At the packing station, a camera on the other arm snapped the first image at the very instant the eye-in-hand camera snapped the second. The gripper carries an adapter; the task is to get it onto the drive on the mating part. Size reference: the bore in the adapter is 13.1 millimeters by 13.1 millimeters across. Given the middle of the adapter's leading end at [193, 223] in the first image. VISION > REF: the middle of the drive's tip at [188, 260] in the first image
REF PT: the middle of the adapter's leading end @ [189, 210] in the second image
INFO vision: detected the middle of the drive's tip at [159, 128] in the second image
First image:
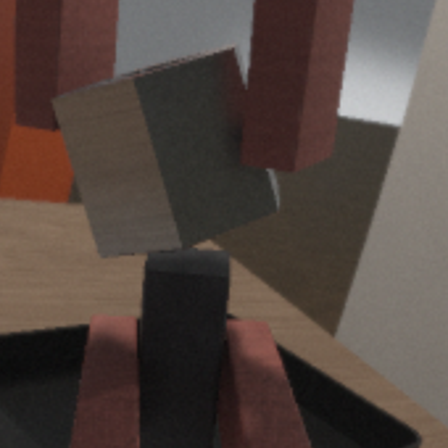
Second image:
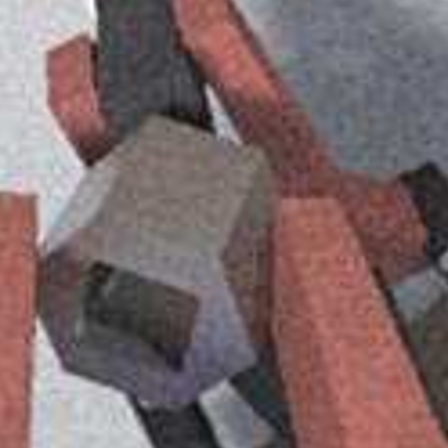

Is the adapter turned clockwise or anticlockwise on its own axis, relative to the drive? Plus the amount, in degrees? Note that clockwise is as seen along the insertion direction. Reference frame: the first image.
33° clockwise

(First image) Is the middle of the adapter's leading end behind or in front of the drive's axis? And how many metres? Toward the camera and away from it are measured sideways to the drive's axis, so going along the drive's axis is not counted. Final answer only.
0.008 m in front

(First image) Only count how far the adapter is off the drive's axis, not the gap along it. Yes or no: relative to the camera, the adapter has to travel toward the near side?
No

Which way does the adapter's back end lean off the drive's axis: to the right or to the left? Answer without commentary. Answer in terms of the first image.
Left

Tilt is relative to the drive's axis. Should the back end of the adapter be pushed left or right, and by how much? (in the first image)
Right, 20°

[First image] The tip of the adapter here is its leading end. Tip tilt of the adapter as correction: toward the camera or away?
As correction, the tip should be tilted 3° away from the camera.
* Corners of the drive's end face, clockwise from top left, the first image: [150, 244], [230, 251], [231, 277], [143, 269]
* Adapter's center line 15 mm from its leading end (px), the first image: [163, 120]
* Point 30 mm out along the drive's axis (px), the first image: [204, 60]
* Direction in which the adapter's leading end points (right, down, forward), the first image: [0.28, 0.95, 0.16]
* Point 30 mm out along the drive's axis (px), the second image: [174, 250]
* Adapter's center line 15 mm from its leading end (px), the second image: [155, 280]
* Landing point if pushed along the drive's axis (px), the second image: [184, 179]
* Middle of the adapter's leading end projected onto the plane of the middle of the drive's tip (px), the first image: [188, 278]

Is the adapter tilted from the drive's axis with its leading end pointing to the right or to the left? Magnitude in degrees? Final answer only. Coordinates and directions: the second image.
20° right

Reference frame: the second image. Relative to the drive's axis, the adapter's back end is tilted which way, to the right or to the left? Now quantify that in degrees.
20° left

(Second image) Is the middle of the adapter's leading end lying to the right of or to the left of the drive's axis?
Right

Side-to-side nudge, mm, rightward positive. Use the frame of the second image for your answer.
-2 mm
